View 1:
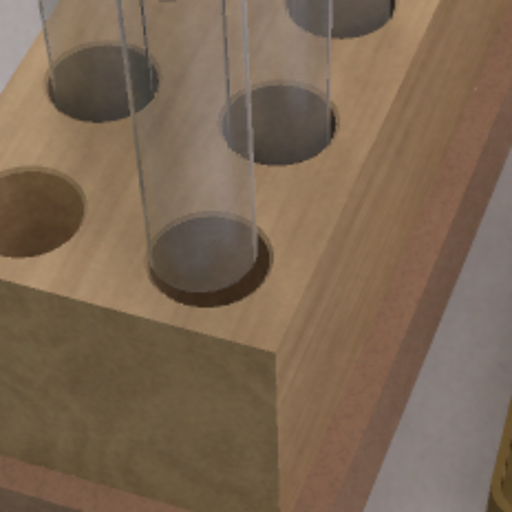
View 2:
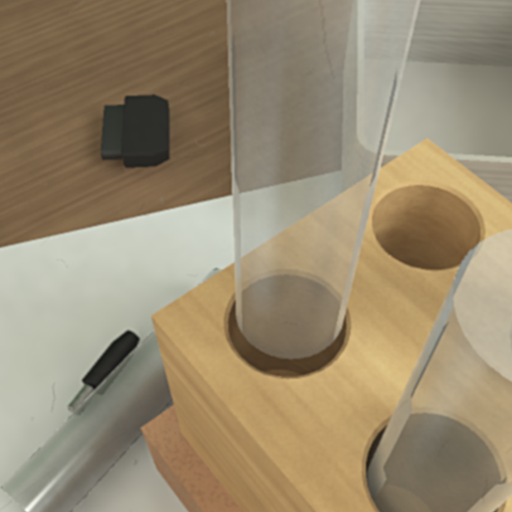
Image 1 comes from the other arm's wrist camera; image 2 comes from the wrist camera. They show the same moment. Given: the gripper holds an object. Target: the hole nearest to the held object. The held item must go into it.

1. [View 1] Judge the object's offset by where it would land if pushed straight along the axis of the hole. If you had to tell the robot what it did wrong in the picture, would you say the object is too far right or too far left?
I'd say it's too far left.
